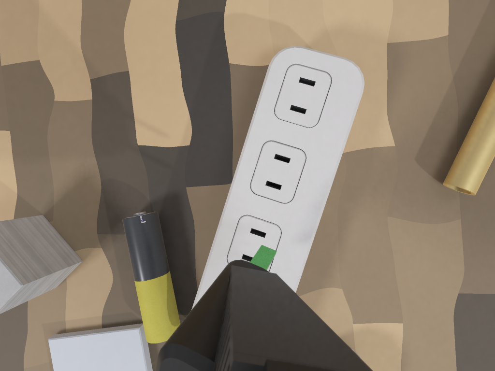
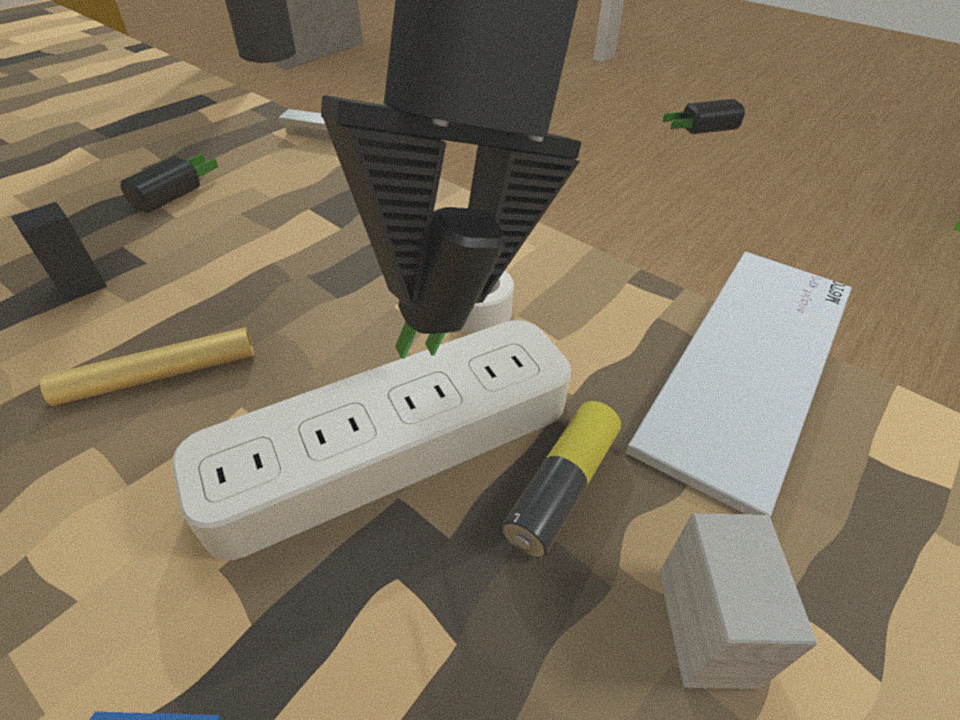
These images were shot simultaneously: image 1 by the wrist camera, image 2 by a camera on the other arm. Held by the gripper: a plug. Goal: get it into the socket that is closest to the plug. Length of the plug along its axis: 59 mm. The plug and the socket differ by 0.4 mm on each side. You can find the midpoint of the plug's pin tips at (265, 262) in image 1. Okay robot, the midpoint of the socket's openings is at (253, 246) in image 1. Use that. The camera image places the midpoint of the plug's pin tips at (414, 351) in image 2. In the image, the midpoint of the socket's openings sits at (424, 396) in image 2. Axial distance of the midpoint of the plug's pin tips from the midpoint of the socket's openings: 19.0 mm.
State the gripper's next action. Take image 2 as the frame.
Tilt the plug's tail end 21° left, pivoting on its tip. Shift the plug 2.3 mm right and 6.4 mm closer to the camera. Then slide it straight in.
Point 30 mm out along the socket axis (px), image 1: (245, 263)
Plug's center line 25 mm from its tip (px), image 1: (241, 301)
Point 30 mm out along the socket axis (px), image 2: (420, 342)
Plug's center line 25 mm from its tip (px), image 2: (436, 303)
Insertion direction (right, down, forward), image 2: [-0.01, 0.69, 0.72]
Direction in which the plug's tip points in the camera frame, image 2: [-0.37, 0.66, 0.65]
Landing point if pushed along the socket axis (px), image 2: (417, 385)
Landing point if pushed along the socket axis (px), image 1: (268, 251)
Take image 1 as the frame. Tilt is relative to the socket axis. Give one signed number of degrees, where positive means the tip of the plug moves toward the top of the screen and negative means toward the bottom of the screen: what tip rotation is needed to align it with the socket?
-16
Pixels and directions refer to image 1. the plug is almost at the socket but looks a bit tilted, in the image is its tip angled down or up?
its tip is angled up.
